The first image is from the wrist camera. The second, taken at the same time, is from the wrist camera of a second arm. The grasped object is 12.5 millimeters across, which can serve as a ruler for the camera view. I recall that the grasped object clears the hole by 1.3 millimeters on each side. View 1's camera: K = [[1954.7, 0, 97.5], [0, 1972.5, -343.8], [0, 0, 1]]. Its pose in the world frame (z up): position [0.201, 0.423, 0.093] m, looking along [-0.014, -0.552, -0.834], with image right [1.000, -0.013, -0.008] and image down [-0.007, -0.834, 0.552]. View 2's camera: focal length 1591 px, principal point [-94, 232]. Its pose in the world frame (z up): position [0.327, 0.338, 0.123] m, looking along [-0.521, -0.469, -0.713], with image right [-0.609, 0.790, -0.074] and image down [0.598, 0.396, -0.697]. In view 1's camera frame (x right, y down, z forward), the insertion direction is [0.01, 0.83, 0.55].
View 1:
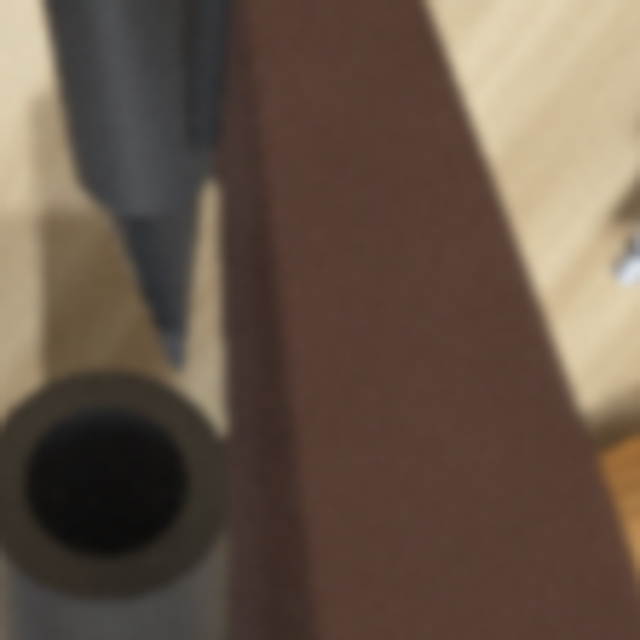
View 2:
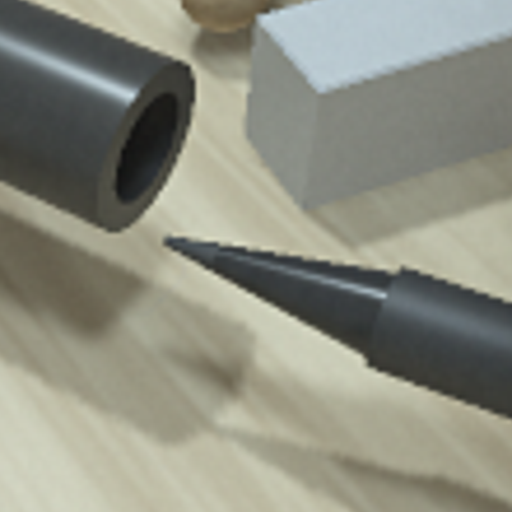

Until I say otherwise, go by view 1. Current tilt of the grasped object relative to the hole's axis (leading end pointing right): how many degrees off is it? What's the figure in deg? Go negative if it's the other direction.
6

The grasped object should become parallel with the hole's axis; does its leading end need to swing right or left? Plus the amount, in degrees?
Left, 6 deg

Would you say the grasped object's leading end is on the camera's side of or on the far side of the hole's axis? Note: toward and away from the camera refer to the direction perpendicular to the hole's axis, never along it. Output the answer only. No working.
Far side

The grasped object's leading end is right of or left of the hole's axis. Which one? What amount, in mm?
Right, 6.6 mm

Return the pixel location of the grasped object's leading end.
[178, 365]

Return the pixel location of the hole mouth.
[105, 479]

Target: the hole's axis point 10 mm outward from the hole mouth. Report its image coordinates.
[104, 409]

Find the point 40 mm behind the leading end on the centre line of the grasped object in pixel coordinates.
[129, 50]

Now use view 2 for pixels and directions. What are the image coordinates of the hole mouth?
[147, 148]

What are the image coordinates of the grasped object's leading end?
[165, 240]

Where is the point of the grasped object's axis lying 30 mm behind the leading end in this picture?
[403, 323]

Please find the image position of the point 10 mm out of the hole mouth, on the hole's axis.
[218, 178]

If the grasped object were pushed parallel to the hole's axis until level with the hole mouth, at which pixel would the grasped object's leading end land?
[117, 218]

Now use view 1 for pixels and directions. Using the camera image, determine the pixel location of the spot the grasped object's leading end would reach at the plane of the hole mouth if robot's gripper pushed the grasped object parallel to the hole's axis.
[177, 412]

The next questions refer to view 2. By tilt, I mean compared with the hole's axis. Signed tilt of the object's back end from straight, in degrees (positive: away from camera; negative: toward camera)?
+3°

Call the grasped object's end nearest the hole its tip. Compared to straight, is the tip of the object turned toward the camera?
Yes
